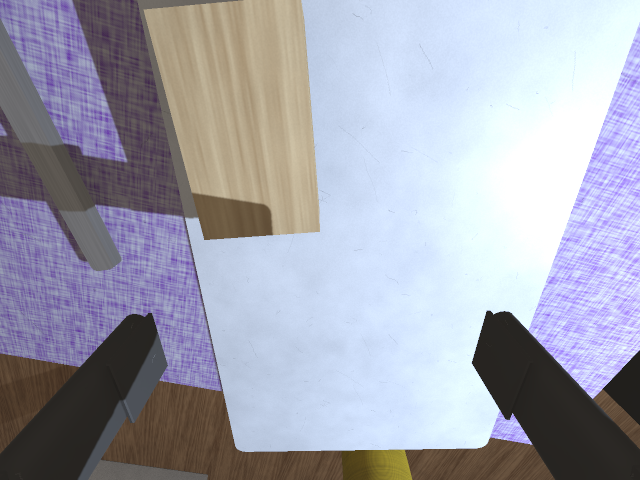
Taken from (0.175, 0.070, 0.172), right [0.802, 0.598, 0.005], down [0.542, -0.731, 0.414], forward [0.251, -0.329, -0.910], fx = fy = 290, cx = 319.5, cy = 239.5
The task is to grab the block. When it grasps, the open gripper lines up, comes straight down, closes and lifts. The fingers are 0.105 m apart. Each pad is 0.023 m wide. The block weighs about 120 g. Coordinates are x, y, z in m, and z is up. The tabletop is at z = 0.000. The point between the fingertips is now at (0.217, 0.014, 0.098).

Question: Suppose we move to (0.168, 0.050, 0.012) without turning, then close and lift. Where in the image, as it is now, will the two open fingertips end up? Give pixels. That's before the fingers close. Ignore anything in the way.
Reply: (183, 134) and (385, 133)

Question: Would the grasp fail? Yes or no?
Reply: No

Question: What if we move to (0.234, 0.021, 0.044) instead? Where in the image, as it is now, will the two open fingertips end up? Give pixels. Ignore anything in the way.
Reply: (249, 269) and (455, 268)

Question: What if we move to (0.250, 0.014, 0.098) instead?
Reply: (246, 381) and (538, 379)

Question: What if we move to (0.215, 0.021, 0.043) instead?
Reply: (217, 248) and (430, 246)

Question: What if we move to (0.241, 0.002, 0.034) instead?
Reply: (247, 290) and (432, 289)

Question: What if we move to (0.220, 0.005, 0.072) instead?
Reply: (190, 311) and (436, 309)

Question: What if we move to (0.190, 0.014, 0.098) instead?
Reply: (78, 299) and (419, 297)

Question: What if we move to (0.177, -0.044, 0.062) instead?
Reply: (68, 321) and (289, 319)

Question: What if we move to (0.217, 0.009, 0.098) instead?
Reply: (154, 349) and (466, 347)
